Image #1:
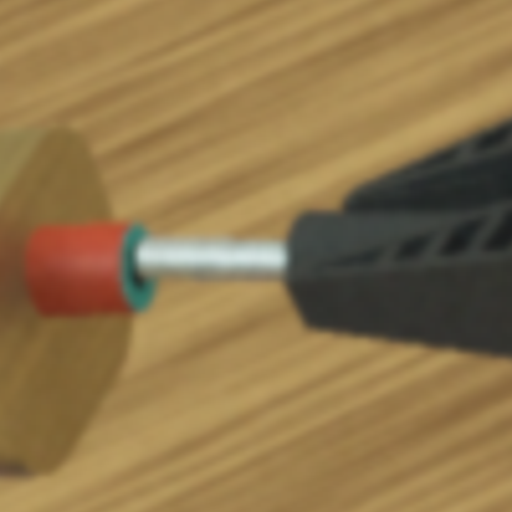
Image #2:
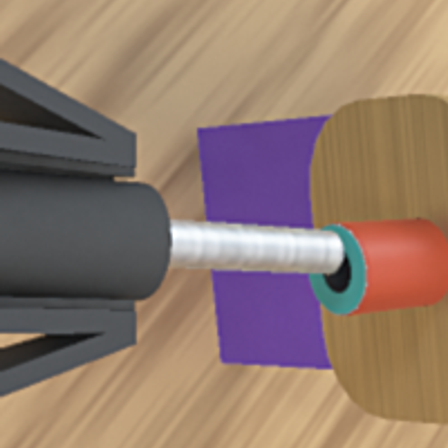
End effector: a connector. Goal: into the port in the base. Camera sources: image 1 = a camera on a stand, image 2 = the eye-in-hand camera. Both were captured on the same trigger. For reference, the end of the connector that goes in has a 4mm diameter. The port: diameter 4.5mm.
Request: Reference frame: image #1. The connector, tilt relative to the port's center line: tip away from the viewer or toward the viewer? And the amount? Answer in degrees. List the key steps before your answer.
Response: If it were straight, the connector would be seen about 65° from end-on
It's seen about 60° from end-on
Its tail end leans 65 - 60 = 5° toward the viewer, so its tip points away from the viewer
Final answer: 5 deg away
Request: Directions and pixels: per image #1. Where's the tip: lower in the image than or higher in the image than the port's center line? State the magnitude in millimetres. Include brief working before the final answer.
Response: Tip at (142,258), port at (138,267)
Gap along the axis ≈ 1.5 mm
Pushed straight in, it lands at (127,259)
Its miss has a component of 8.9 px toward the top of the picture
Scale that way ≈ 10.38 px/mm
Offset = 8.9 / 10.38 = 0.9 mm
Final answer: 0.9 mm higher
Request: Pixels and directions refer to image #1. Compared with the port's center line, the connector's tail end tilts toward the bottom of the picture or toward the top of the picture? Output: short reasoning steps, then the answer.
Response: Tip at (142,258)
10 mm back along its center line: (233,260)
If it were straight, that would be at (238,253)
The difference has a component of 6.5 px toward the bottom of the picture
At about 10.45 px/mm, that's 6.5 / 10.45 = 0.6 mm
Its tail end leans asin(0.6 / 10) = 3° that way, so its tip points toward the top of the picture
Final answer: Down
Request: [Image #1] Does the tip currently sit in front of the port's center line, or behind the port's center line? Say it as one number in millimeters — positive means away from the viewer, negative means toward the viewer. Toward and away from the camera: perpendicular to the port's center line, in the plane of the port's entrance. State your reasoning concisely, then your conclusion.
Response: Image #1: tip at (142,258), port at (138,267)
Image #2: tip at (334,252), port at (337,269)
Let g be the gap along the axis, d the offset away from image #1's camera, and s the offset downward in image #1
s ≈ -0.9 mm
In image #1 it looks 0.4 mm out along the axis: 0.91 g + 0.42 d = 0.4
In image #2 it looks -1.6 mm across the axis (down is positive): 0.83 d - 0.55 s = -1.6
Solving: g = 1.6 mm, d = -2.5 mm
Final answer: -2.5
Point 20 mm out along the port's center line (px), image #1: (331,257)
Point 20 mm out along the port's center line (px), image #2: (123,289)
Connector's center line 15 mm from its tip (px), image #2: (175,243)
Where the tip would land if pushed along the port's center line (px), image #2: (348,251)
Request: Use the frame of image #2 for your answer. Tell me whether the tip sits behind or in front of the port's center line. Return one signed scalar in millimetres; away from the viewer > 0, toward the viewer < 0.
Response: -2.1
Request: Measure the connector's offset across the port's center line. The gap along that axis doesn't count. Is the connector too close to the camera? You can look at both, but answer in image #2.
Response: Yes.
